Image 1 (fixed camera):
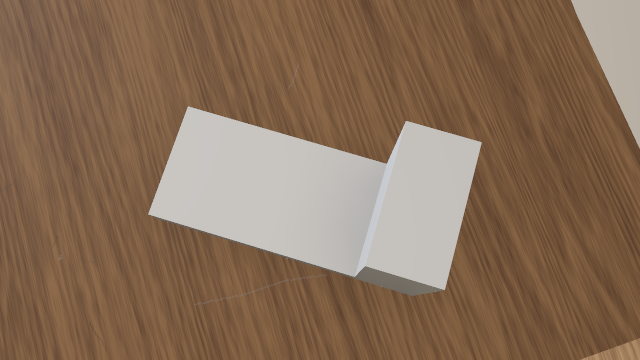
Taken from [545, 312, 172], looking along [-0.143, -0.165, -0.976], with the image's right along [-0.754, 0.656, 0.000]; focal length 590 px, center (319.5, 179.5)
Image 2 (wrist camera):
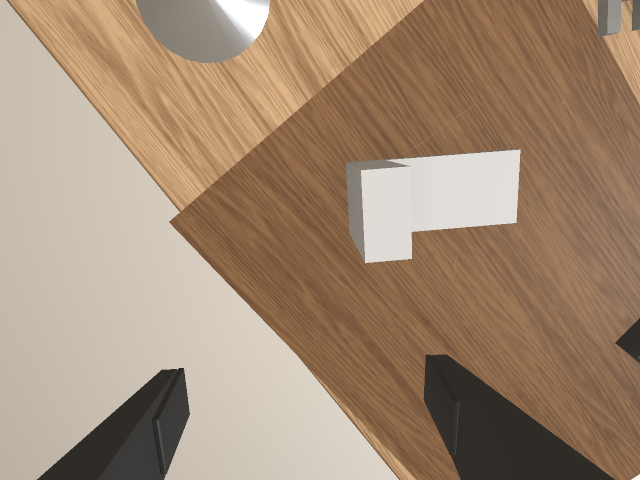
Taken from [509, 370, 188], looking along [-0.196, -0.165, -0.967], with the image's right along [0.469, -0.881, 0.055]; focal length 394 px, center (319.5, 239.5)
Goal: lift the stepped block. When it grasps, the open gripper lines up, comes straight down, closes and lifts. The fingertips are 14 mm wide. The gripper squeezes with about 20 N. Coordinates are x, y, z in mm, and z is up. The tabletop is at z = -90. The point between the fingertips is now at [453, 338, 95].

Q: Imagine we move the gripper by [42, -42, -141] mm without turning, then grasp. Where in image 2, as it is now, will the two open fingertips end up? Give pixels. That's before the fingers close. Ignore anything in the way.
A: [342, 218] and [445, 214]

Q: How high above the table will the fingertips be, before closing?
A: 44 mm

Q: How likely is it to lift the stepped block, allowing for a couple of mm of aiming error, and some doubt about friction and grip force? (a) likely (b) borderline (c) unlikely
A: a
